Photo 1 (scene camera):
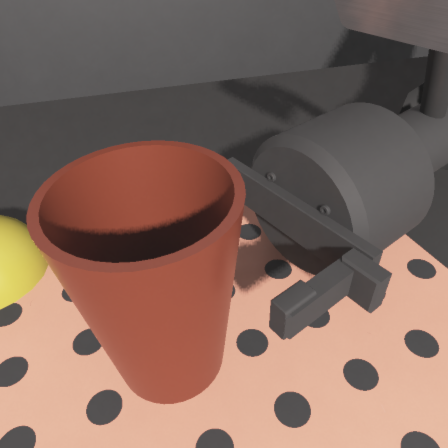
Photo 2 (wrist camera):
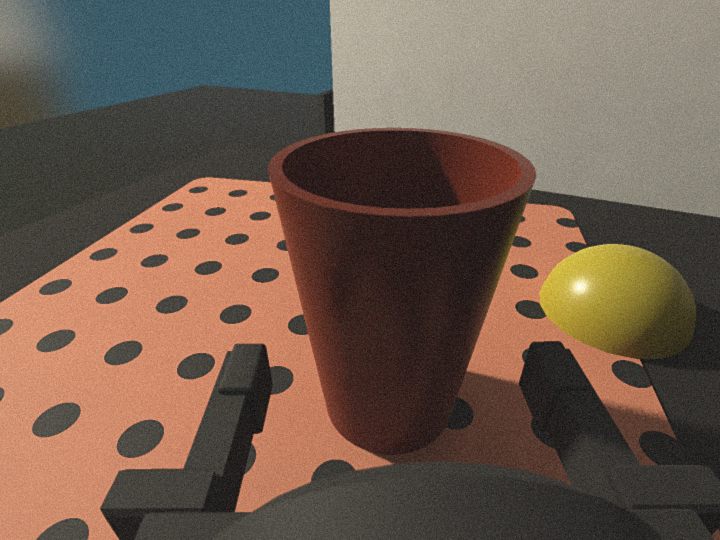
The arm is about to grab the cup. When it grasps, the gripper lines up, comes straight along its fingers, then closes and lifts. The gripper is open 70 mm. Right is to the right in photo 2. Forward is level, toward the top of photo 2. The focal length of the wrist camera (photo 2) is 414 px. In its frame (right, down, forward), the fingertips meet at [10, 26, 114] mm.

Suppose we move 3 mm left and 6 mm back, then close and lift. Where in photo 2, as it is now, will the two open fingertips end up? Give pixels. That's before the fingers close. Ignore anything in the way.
[254, 382] and [519, 380]

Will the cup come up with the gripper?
No.
